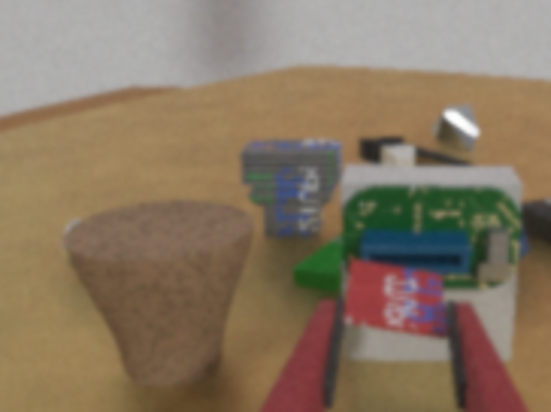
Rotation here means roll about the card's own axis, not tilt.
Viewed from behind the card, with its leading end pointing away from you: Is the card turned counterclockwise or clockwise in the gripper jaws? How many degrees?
clockwise, 10°
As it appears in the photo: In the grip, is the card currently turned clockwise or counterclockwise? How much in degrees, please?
clockwise, 10°
